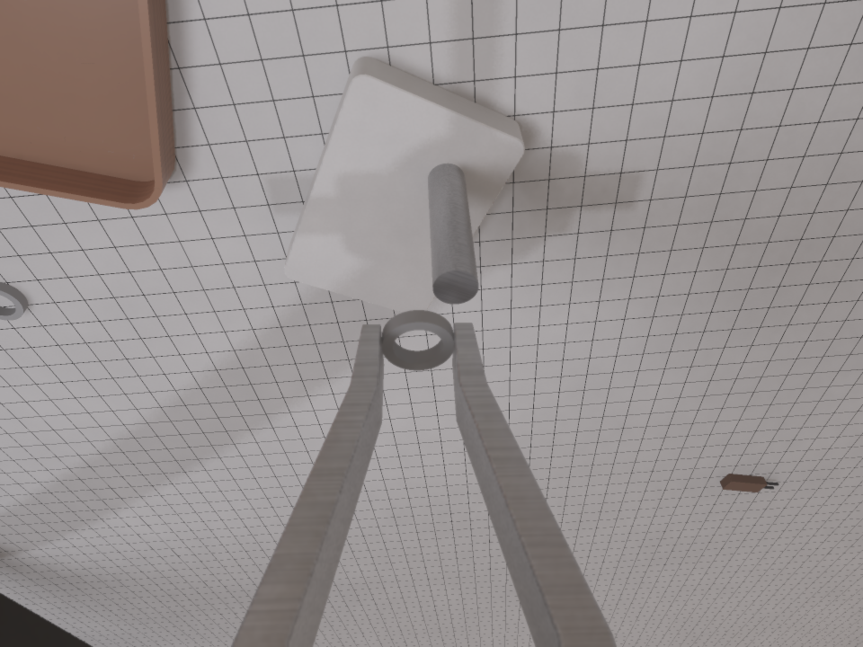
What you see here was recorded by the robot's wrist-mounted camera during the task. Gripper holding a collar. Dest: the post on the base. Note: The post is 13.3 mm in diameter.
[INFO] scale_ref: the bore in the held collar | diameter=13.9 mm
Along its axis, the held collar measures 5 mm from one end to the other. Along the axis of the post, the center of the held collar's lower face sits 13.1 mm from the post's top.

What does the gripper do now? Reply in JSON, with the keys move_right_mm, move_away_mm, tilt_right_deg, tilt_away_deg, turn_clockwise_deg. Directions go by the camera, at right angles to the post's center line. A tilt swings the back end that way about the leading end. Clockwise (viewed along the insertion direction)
{"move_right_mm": 11.4, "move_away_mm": -4.8, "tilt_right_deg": -1, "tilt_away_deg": 0, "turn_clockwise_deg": 0}
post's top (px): [455, 287]
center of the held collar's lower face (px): [417, 334]
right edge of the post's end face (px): [478, 286]
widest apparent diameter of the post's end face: 46 px
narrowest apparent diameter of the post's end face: 34 px
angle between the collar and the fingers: 1°
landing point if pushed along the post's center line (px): [417, 301]
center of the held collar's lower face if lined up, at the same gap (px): [458, 320]
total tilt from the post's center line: 1°
